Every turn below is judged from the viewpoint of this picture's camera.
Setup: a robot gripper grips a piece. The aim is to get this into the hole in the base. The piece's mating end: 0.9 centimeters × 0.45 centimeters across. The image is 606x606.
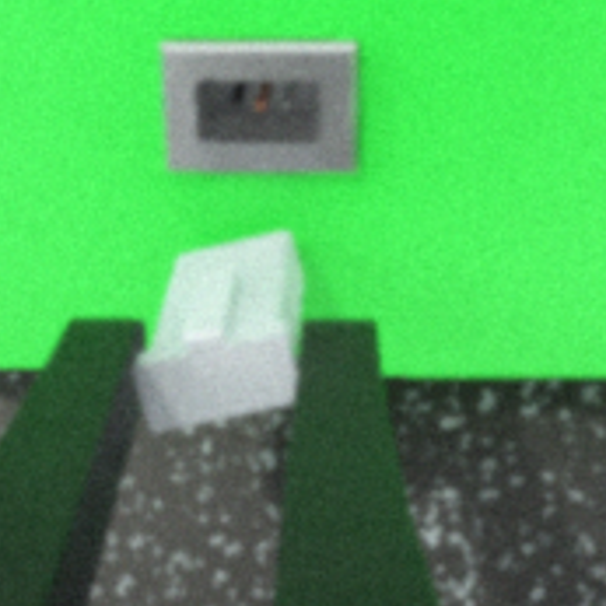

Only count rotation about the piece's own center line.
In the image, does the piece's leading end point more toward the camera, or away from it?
away
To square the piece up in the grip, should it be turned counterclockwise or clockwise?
clockwise
